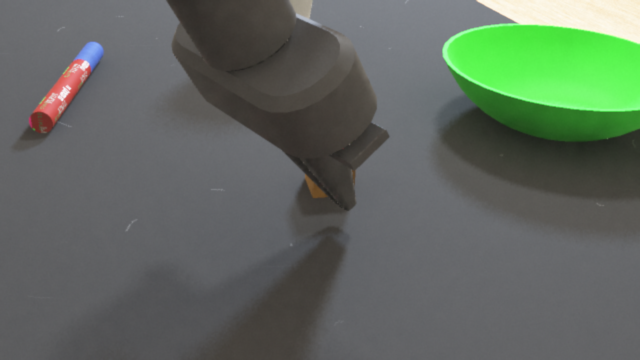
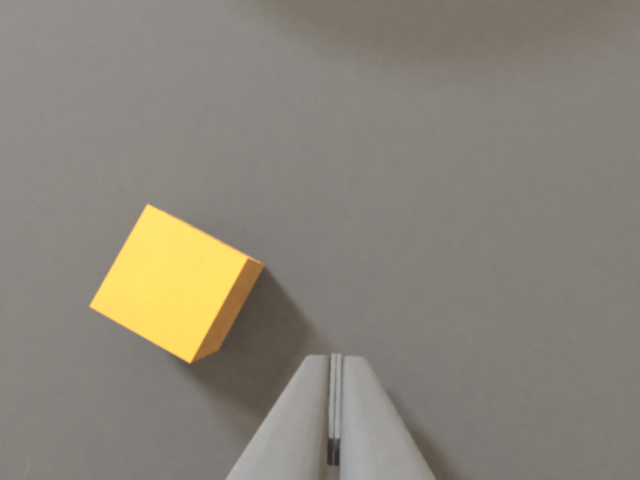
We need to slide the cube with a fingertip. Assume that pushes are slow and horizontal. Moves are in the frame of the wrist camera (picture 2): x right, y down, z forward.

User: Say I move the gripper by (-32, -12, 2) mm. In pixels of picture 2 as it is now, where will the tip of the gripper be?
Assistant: (202, 314)

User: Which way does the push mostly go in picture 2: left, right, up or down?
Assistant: left

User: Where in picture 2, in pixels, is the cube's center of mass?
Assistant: (185, 283)

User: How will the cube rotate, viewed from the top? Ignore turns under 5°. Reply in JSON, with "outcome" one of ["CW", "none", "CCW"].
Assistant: {"outcome": "CW"}

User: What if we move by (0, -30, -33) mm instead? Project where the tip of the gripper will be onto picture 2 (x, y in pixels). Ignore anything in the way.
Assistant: (342, 240)
